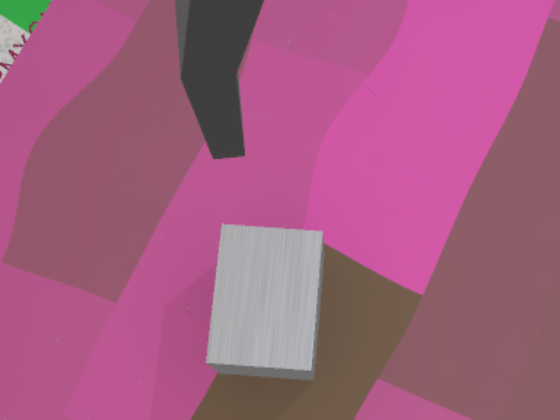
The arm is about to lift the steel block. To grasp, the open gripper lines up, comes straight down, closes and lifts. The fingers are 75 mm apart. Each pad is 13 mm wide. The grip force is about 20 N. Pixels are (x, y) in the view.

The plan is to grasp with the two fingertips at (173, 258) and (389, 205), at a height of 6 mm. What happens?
It slips out as the fingers close.
